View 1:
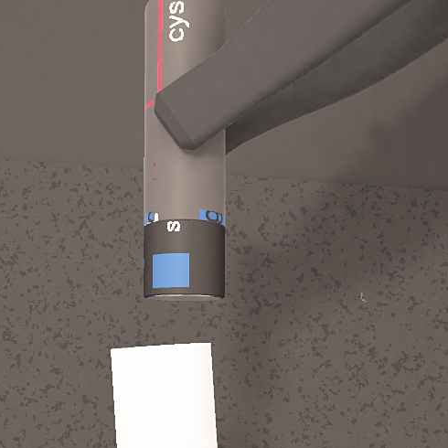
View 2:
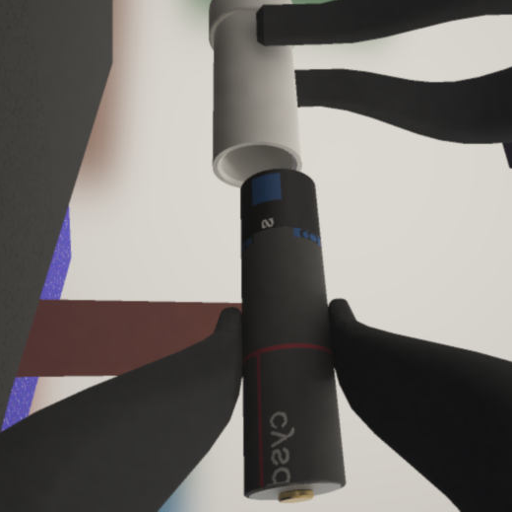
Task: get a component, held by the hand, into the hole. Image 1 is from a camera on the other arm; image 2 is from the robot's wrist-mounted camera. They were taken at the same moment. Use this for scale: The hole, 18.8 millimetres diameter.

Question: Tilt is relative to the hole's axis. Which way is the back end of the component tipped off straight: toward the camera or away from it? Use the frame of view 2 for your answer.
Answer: The back end is tipped toward the camera.
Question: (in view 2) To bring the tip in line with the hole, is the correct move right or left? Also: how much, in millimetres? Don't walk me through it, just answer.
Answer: 5 mm left
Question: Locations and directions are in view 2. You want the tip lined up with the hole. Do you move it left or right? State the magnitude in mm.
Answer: 5 mm left
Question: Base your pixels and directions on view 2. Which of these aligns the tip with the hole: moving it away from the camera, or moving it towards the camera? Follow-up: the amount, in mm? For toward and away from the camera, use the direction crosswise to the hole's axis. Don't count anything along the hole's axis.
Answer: 6 mm away
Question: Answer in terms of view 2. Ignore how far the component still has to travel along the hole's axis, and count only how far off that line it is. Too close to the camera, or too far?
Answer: Too close.
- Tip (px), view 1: (184, 298)
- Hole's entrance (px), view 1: (161, 345)
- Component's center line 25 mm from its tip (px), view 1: (184, 187)
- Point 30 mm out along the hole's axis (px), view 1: (152, 217)
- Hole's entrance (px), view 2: (257, 167)
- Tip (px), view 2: (278, 189)
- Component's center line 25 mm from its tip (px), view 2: (283, 284)
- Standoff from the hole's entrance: 10 mm
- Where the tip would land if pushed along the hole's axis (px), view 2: (276, 153)
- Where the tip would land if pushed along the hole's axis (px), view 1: (187, 344)
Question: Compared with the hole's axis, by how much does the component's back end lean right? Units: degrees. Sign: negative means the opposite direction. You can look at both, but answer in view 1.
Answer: 4
